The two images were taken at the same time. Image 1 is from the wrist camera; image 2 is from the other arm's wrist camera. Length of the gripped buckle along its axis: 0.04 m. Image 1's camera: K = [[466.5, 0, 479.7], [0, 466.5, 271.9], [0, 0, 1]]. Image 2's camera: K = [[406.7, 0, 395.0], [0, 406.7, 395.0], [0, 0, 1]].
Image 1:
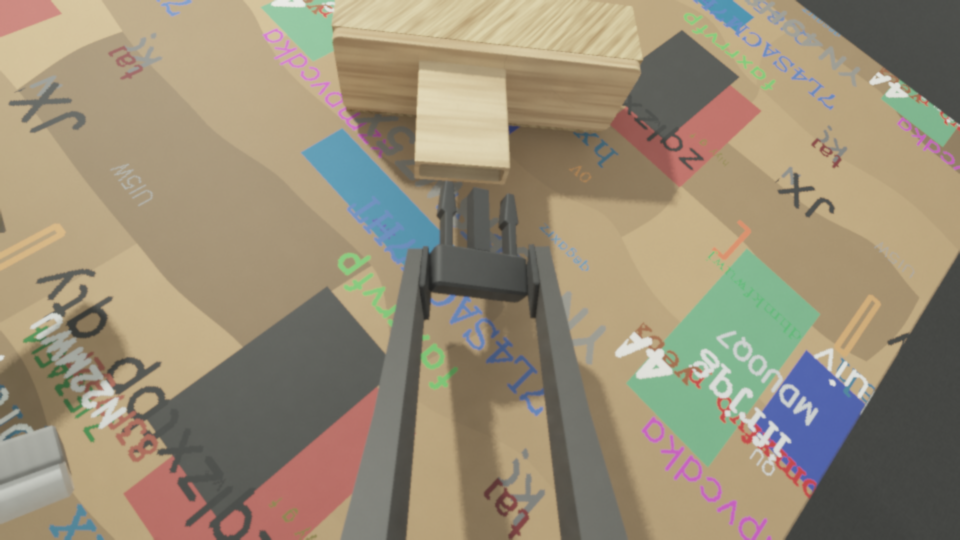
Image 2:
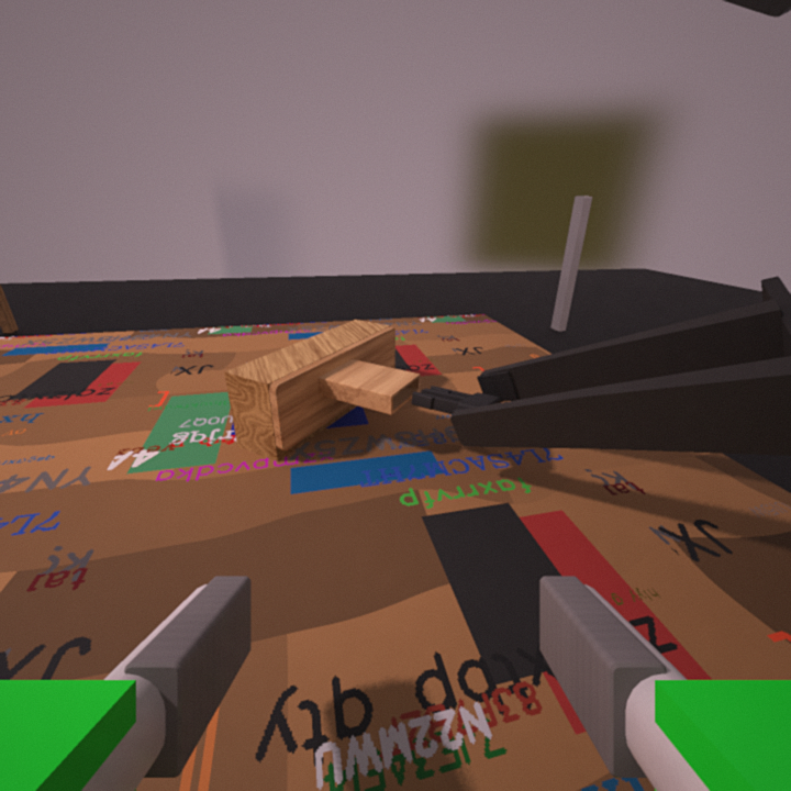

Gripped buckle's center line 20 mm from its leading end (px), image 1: x=478, y=241
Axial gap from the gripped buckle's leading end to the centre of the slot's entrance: 7 mm

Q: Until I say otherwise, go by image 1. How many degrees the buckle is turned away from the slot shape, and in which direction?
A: 14° clockwise

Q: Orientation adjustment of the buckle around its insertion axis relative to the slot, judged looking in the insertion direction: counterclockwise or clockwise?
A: counterclockwise
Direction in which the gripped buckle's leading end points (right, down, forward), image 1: [-0.02, -0.92, 0.38]
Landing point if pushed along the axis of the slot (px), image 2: x=411, y=392
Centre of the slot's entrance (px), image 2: x=406, y=393
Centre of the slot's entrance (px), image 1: x=461, y=173

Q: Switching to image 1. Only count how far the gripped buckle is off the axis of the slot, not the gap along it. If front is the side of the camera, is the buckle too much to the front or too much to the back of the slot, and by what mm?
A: Too much to the back, 2 mm.

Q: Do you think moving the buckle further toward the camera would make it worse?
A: No
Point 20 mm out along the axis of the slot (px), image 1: x=461, y=220

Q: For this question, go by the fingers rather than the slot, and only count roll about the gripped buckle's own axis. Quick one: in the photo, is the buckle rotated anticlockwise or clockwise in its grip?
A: It's rotated clockwise in its grip.

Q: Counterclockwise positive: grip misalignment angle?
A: -22°
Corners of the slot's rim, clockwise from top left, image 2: x=392, y=397, x=419, y=377, x=418, y=389, x=392, y=411
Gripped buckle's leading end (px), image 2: x=422, y=394
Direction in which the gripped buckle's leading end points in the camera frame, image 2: [-0.88, -0.21, 0.43]
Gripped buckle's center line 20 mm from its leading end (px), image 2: x=456, y=402
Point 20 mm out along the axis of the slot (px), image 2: x=440, y=401
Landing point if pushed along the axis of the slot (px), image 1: x=477, y=176
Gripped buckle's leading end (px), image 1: x=477, y=192

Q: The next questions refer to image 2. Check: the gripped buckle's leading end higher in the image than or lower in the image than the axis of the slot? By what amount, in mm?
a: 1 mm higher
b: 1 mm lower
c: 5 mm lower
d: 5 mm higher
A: a

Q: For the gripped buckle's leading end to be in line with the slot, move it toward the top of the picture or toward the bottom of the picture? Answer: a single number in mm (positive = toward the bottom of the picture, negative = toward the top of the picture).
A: 1
